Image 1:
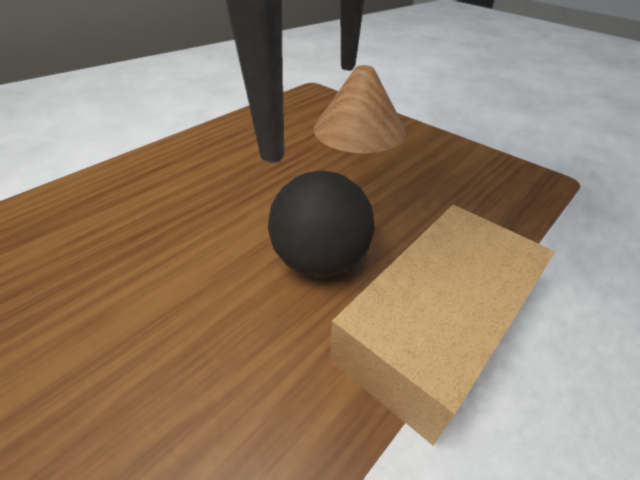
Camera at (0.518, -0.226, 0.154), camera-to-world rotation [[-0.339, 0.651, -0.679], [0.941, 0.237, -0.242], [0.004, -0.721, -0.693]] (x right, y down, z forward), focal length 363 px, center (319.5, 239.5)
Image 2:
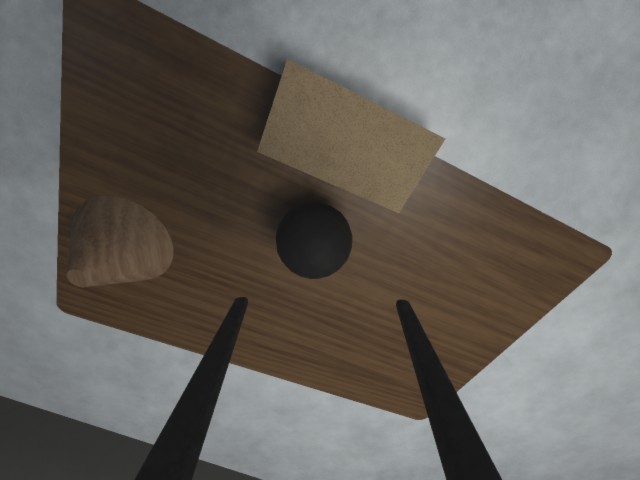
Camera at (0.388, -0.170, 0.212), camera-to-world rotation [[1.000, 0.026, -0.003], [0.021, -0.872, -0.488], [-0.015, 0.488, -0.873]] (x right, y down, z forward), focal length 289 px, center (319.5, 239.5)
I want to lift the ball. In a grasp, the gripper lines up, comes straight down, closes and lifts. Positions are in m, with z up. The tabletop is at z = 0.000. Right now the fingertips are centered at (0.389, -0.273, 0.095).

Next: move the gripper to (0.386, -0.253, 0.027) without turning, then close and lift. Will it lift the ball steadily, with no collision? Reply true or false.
false

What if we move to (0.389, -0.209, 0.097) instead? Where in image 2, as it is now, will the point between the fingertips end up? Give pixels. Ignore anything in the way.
(325, 184)

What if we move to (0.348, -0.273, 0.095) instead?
(242, 300)
